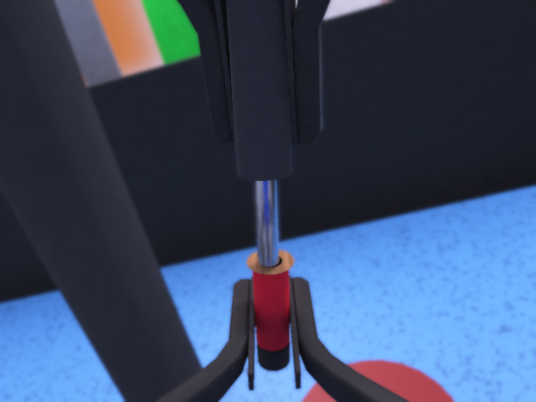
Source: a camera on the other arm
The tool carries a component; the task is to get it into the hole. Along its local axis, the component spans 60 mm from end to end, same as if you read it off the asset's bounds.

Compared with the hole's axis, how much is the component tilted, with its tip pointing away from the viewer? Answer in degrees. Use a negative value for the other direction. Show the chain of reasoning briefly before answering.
Tip at (268, 263)
30 mm back along its center line: (261, 101)
If it were straight, that would be at (262, 103)
The difference has a component of 2.0 px away from the viewer
At about 1.19 px/mm, that's 2.0 / 1.19 = 1.7 mm
Its tail end leans asin(1.7 / 30) = 3° that way, so its tip points toward the viewer
So: -3

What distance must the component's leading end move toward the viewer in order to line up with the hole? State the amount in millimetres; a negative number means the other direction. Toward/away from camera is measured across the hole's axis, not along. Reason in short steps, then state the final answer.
Tip at (268, 263), hole at (270, 261)
Gap along the axis ≈ 0.2 mm
Pushed straight in, it lands at (268, 264)
Its miss has a component of 3.6 px toward the viewer
Scale that way ≈ 2.85 px/mm
Offset = 3.6 / 2.85 = 1.3 mm
So: -1.3

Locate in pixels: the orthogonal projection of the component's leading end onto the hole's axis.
(270, 260)

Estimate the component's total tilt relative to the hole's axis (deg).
3
